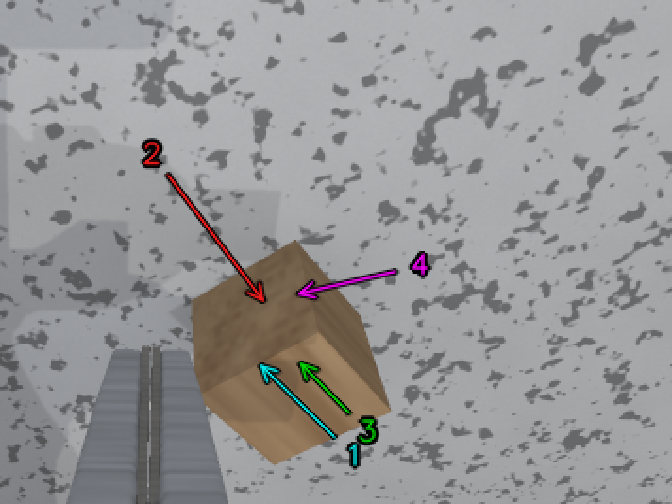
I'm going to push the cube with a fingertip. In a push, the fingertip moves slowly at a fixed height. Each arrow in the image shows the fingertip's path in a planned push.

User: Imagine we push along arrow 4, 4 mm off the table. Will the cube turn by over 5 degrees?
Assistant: Yes
